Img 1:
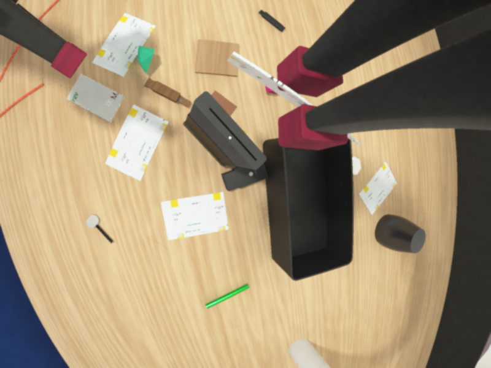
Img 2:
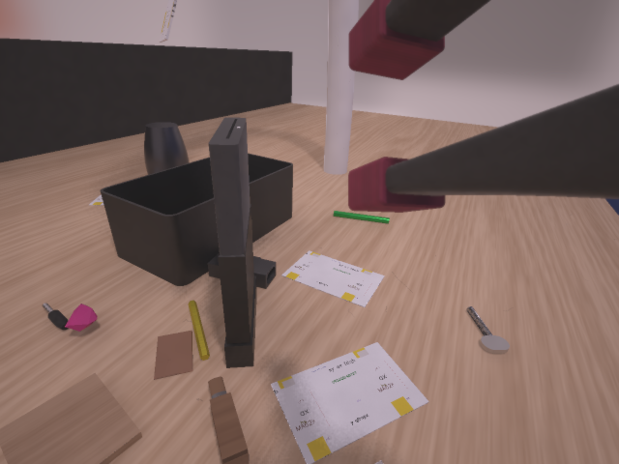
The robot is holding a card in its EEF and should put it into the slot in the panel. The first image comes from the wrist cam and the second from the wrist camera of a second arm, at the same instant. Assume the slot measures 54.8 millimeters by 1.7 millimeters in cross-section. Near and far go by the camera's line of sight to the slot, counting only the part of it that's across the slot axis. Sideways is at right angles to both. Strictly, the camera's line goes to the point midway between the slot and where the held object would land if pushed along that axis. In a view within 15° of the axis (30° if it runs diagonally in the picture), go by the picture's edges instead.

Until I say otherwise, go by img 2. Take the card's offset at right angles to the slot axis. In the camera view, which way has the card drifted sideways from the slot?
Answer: To the left
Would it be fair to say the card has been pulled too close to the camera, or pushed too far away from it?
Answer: pulled
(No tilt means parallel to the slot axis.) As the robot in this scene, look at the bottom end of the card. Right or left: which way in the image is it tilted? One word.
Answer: left
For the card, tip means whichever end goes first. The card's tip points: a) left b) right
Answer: a
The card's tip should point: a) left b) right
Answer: b
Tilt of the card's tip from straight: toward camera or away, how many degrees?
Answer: Toward, 4°
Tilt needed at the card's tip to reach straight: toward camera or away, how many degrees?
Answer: Away, 4°
